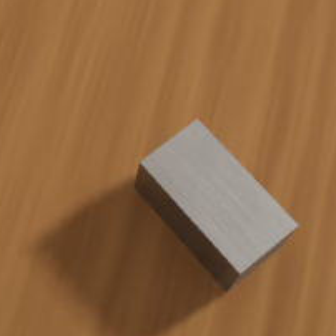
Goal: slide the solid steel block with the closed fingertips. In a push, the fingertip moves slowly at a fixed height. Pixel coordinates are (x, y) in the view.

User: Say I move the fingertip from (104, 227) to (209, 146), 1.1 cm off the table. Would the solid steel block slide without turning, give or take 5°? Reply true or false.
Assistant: false
